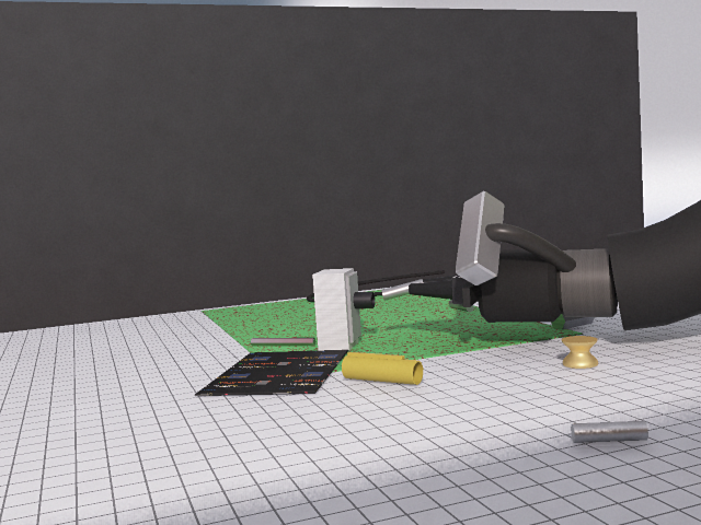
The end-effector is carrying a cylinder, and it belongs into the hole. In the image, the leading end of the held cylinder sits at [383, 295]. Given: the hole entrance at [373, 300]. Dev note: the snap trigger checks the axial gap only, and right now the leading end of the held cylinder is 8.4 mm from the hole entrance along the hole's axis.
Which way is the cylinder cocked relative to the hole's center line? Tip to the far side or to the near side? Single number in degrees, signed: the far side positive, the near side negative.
-7

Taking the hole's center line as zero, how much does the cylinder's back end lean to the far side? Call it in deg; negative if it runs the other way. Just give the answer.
7

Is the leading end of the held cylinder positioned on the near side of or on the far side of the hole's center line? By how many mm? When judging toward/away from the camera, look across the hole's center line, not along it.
Hard to tell from this view: probably between 0.0 mm and 18.0 mm to the far side. I'd look again from closer, or from another side.
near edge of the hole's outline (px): [371, 300]
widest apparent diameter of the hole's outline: 14 px
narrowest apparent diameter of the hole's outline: 3 px
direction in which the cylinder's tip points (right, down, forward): [-0.96, 0.27, 0.12]
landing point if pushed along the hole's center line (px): [373, 295]
